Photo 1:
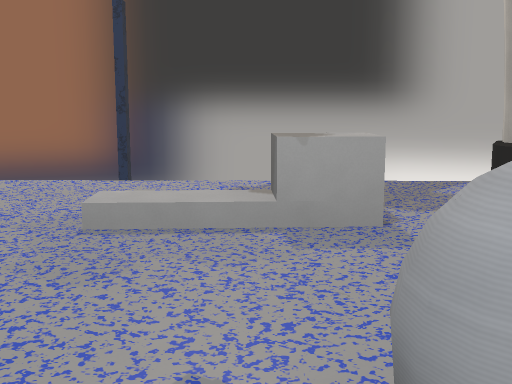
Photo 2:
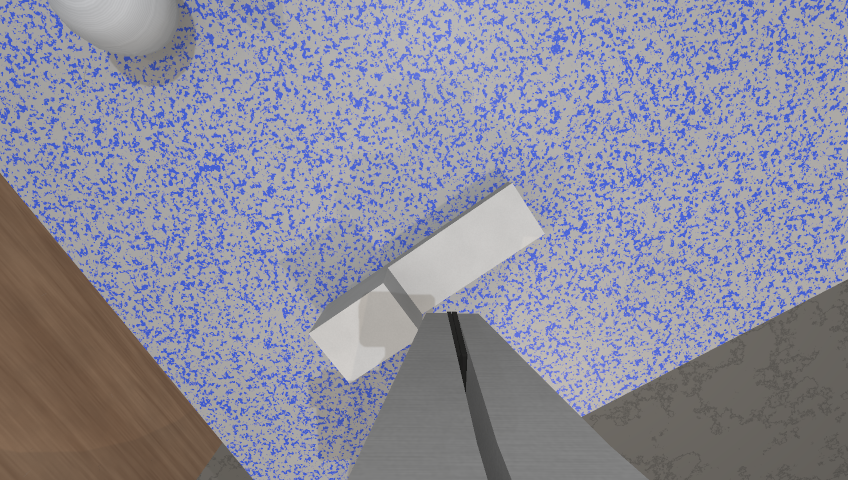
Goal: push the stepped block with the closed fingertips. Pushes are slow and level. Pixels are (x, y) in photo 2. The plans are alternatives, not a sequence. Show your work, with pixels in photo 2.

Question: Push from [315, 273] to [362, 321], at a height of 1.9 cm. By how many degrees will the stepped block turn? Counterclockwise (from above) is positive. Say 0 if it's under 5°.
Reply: Center of mass: [403, 294]
Looking along the push, its line passes 3.1 cm right of the center of mass.
Pushing on the right turns it counterclockwise.
Answer: 20

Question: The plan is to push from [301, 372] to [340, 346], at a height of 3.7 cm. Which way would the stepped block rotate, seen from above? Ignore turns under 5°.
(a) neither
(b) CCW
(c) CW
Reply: Center of mass: [403, 294]
The line of the push goes through the center of mass.
That leaves almost no lever to turn it.
Answer: a

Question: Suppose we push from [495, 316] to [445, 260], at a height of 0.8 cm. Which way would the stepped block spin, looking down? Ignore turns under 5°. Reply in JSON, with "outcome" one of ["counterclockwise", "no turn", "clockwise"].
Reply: Center of mass: [403, 294]
Looking along the push, its line passes 3.3 cm right of the center of mass.
Pushing on the right turns it counterclockwise.
Answer: {"outcome": "counterclockwise"}

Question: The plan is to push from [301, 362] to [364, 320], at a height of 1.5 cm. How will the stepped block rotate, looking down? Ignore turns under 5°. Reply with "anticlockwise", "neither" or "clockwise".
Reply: Center of mass: [403, 294]
The line of the push goes through the center of mass.
That leaves almost no lever to turn it.
Answer: neither

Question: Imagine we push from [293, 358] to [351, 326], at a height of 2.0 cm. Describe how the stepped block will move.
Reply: Center of mass: [403, 294]
Looking along the push, its line passes 0.1 cm right of the center of mass.
That leaves almost no lever to turn it.
Answer: It slides along with almost no turn.
